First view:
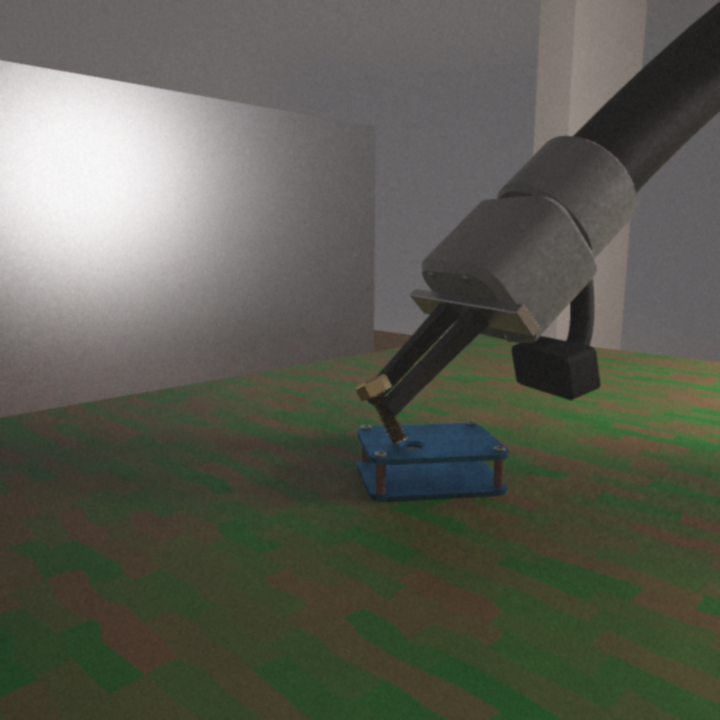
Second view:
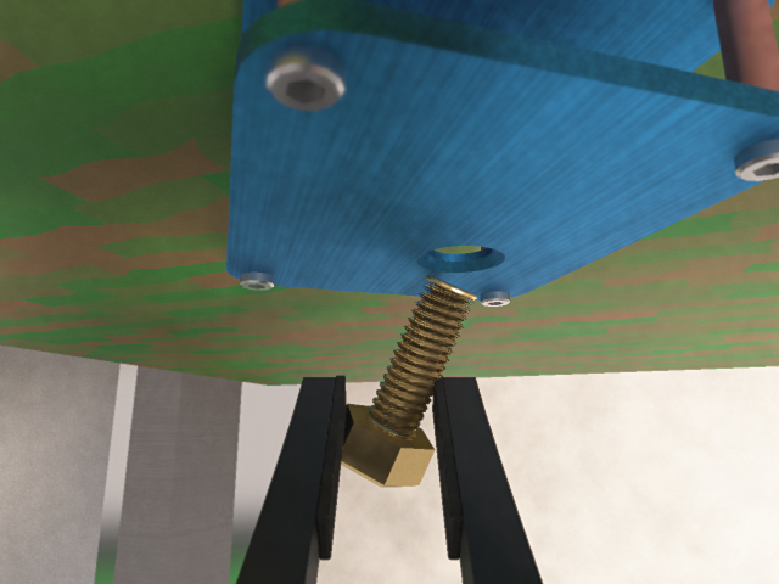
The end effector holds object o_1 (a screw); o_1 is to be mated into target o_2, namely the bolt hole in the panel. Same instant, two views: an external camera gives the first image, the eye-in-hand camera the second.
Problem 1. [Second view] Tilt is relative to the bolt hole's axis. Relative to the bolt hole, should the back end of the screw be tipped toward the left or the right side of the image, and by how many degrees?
Toward the right side, 25 degrees

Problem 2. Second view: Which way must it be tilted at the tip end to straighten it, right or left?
left

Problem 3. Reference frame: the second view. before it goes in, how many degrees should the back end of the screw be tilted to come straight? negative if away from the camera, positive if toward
+17°

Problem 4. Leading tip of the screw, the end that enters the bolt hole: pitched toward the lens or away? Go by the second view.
Toward the lens

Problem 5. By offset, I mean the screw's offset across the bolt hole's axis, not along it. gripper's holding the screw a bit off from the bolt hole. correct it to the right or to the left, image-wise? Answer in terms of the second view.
to the right

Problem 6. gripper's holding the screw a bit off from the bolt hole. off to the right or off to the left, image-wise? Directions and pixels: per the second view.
to the left

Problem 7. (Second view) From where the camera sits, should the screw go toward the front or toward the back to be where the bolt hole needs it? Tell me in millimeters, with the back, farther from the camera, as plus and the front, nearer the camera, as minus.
-6.8 mm

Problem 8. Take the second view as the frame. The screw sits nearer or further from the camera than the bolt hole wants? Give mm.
Further, 6.8 mm.

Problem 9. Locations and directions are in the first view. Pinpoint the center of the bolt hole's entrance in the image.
[412, 444]

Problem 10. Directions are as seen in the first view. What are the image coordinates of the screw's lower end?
[400, 441]

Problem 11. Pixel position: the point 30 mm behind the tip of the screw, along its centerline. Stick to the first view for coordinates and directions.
[374, 390]

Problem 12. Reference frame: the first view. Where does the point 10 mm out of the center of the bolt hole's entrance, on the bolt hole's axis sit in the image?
[412, 426]

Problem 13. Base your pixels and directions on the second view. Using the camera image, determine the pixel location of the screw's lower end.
[452, 285]

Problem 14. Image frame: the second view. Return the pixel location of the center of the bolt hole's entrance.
[460, 260]

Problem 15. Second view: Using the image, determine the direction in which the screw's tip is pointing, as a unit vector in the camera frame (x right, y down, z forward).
[0.39, -0.92, -0.08]

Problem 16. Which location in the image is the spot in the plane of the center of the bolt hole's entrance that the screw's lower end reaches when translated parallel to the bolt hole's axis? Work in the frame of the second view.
[451, 272]

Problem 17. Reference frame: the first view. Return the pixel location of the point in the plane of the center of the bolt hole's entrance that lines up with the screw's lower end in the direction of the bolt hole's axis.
[400, 446]

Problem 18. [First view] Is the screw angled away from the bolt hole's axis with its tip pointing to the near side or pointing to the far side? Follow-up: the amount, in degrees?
near side, 13°

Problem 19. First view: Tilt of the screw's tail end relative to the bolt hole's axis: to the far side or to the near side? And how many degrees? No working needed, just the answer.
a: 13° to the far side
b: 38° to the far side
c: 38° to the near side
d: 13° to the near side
a
